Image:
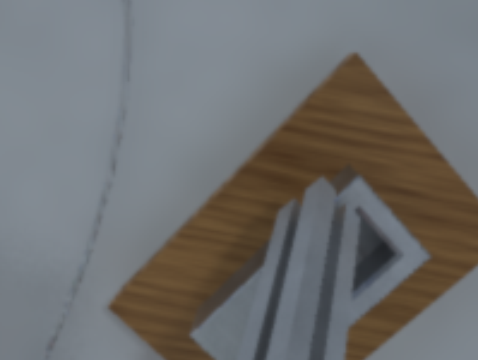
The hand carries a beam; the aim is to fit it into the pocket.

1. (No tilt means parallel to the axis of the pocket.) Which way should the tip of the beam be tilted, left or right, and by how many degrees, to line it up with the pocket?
Left, 8 degrees
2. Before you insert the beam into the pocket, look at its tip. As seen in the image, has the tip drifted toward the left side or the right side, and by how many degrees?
The right side, 8 degrees
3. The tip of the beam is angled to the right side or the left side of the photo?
It is angled to the right side.
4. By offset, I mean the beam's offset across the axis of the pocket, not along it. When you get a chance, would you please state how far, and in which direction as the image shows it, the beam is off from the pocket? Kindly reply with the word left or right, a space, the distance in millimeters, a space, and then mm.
left 10.7 mm
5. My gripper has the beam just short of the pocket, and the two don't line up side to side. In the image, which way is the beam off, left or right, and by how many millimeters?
Left, 10.7 mm
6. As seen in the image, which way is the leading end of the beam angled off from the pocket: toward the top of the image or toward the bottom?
top
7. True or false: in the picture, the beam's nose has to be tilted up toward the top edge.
False
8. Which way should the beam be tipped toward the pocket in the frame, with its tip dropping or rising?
dropping
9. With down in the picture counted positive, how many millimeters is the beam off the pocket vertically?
-11.5 mm
